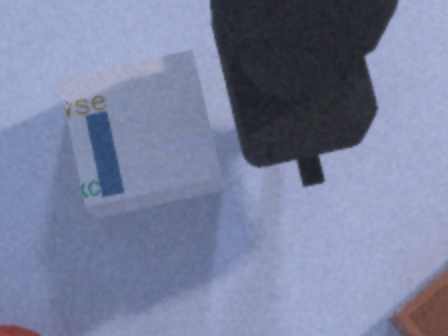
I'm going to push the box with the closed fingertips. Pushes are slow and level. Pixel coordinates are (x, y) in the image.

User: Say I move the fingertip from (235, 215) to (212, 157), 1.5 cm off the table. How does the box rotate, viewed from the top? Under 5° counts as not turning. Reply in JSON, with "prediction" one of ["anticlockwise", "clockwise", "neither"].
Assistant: {"prediction": "anticlockwise"}
